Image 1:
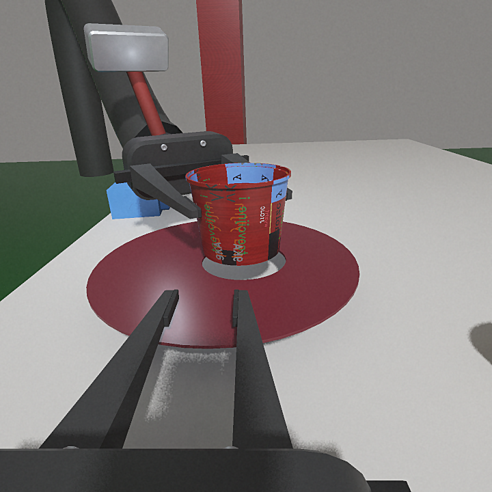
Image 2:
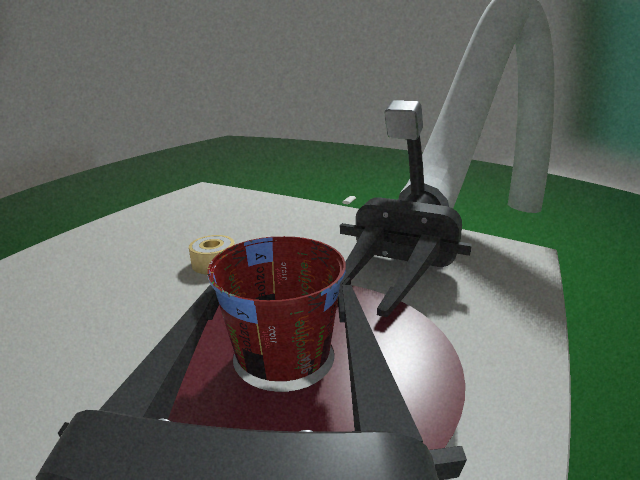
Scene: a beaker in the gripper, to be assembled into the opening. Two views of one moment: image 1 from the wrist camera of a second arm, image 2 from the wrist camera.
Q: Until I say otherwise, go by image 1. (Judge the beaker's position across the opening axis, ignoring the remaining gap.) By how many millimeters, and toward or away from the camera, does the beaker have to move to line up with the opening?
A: 2.2 mm toward the camera.
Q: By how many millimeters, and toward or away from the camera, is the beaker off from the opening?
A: 2.2 mm away from the camera.
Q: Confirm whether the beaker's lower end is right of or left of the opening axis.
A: Left
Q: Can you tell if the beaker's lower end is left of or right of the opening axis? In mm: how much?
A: Left, 1.2 mm
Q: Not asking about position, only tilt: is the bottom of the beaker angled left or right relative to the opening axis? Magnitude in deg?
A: 0°
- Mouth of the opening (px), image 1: (243, 259)
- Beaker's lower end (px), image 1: (241, 248)
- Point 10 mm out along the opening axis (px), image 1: (243, 245)
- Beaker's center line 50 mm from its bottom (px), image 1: (238, 173)
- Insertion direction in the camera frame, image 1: [0.04, 0.91, 0.40]
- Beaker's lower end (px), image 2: (282, 347)
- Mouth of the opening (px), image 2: (283, 354)
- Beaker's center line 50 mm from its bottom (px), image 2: (276, 264)
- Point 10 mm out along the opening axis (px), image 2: (282, 340)
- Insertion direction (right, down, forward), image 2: [0.00, 0.92, 0.40]
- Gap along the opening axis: 6.9 mm
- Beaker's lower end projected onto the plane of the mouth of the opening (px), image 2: (283, 357)
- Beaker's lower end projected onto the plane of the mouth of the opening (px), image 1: (241, 258)
